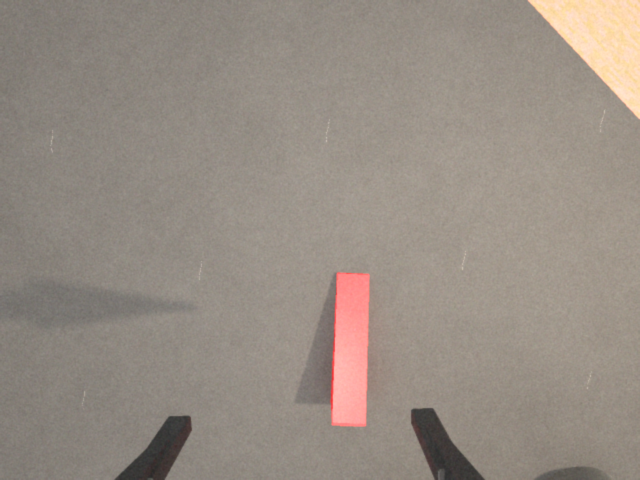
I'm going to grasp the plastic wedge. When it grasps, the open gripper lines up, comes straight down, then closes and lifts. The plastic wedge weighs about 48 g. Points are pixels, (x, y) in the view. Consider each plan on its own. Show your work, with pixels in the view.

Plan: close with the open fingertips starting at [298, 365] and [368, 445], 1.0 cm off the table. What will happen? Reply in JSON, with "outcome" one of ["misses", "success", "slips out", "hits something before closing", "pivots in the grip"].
Way in: clear.
The fingers overlap it by 2.2 cm from their tips.
They meet a corner or a slope.
That's too steep for friction to hold.
Answer: {"outcome": "slips out"}

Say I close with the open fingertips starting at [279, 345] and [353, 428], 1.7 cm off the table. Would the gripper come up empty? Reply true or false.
Way in: clear.
The fingers overlap it by 1.5 cm from their tips.
They meet a corner or a slope.
That's too steep for friction to hold.
Answer: true

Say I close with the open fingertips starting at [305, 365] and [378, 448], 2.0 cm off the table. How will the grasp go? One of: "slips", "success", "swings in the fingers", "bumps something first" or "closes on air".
Way in: clear.
The fingers overlap it by 1.2 cm from their tips.
They meet a corner or a slope.
That's too steep for friction to hold.
Answer: slips

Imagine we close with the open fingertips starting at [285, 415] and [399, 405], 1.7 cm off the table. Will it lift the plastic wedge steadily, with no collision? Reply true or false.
Way in: clear.
The fingers overlap it by 1.5 cm from their tips.
Width at the pads: 2.6 cm
Once gripped, the pads press on it about 5° from head-on.
Weight: about 48 g
Center of mass: [349, 362], 3.9 cm horizontally from the middle of where it's gripped
The pads can hold that.
Answer: true

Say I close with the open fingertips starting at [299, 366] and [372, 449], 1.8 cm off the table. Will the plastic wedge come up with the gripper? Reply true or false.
Way in: clear.
The fingers overlap it by 1.4 cm from their tips.
They meet a corner or a slope.
That's too steep for friction to hold.
Answer: false

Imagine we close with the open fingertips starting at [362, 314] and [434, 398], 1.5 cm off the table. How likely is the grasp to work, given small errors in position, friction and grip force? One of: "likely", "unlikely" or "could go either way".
Way in: clear.
Between the pads: nothing. They close 0.3 cm short of it.
Answer: unlikely
